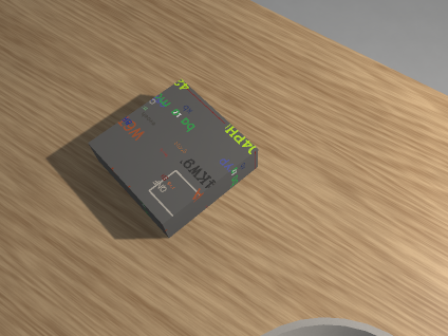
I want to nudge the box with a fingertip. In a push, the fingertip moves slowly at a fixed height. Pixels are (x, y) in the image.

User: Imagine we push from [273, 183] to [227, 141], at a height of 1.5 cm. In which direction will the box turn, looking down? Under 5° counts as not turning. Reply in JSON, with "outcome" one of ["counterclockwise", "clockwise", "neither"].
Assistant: {"outcome": "counterclockwise"}
